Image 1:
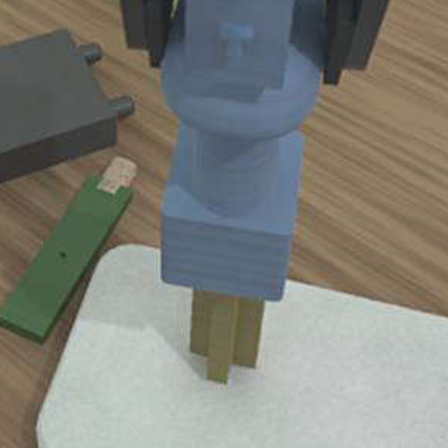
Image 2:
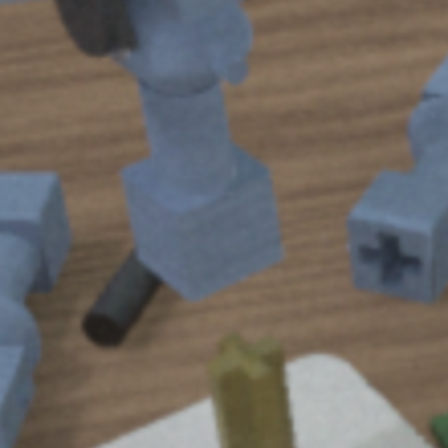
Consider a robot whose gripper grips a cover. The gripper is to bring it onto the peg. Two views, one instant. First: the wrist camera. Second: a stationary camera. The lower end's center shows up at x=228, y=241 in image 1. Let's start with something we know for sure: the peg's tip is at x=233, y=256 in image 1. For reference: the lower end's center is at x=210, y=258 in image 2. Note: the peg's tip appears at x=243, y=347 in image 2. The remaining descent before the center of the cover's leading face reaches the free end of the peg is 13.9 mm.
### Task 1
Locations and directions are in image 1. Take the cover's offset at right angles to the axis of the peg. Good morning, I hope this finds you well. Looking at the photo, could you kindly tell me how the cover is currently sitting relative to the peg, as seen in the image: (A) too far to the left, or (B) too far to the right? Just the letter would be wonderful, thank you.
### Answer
A

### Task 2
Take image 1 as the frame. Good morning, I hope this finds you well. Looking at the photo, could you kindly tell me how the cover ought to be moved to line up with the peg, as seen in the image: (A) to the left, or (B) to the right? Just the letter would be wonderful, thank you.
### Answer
B

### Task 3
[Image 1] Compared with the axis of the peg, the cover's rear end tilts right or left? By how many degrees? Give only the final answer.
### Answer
0 degrees

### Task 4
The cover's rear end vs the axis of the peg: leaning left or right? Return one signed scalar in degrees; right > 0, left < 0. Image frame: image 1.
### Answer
0

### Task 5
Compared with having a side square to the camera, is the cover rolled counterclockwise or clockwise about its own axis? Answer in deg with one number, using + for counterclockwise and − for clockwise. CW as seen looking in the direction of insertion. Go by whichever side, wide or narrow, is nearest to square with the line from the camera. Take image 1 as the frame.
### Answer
-4

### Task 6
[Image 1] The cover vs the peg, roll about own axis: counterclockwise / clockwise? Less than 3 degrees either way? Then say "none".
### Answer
Counterclockwise

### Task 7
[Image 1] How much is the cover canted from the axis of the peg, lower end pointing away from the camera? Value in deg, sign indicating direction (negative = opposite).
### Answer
2

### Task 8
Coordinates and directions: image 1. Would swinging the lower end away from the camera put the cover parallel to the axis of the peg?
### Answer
No

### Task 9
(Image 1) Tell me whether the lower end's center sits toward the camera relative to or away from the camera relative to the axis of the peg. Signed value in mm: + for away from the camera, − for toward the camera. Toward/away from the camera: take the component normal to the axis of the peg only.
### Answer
-7.6

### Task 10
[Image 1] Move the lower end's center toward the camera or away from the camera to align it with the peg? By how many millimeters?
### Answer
7.6 mm away
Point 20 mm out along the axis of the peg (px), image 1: x=240, y=177
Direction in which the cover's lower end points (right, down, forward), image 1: [0.00, 0.74, 0.67]
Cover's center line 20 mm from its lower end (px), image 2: x=192, y=155
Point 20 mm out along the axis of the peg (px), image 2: x=229, y=250
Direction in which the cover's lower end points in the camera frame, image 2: [0.08, 0.82, 0.57]
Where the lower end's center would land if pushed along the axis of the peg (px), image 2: x=221, y=324
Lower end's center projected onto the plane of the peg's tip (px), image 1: x=224, y=295

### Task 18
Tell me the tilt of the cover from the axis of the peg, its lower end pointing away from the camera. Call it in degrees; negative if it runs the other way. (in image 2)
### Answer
-2
